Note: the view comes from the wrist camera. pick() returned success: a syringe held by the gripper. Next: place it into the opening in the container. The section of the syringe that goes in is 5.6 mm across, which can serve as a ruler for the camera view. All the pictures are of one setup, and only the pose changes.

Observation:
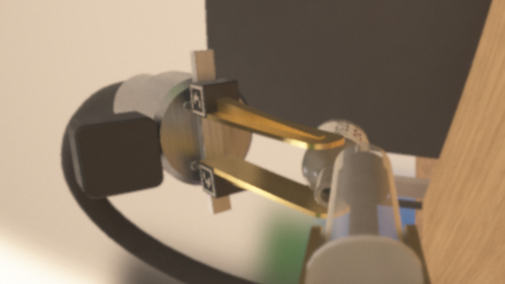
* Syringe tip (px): (362, 147)
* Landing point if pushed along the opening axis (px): (362, 143)

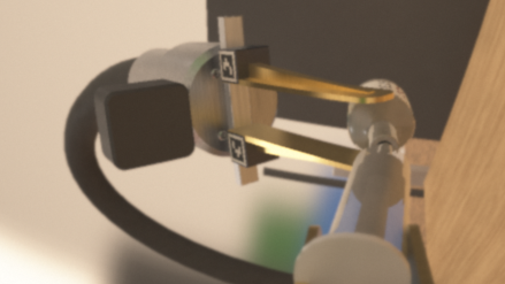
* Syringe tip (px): (385, 149)
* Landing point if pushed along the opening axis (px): (384, 140)

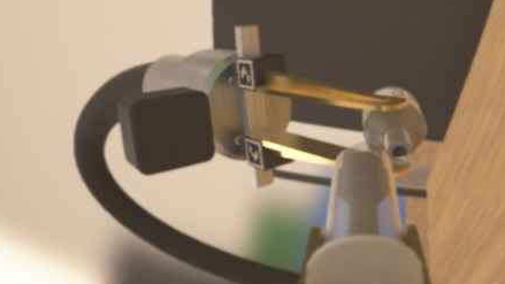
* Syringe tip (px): (362, 147)
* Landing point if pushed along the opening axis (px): (362, 129)

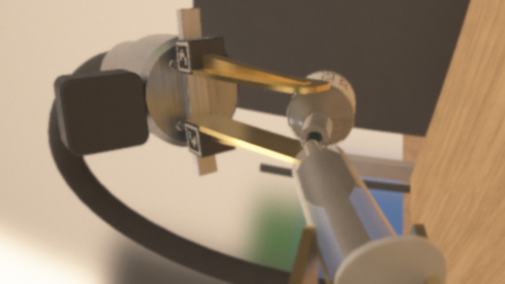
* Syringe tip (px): (311, 145)
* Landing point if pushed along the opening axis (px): (314, 136)

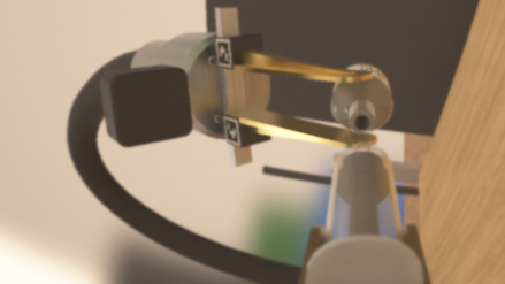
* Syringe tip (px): (362, 147)
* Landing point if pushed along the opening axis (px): (362, 122)

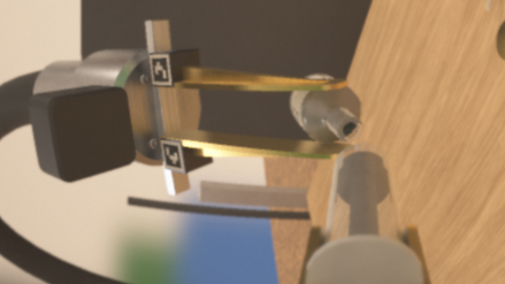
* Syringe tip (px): (362, 147)
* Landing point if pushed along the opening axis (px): (343, 130)

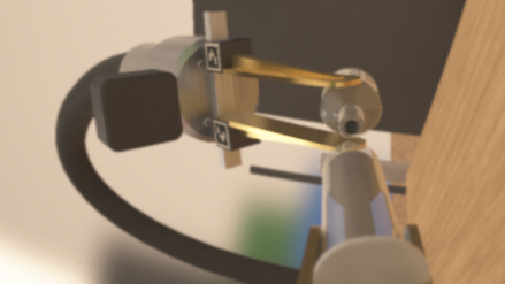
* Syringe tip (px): (349, 147)
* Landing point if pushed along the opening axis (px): (348, 120)
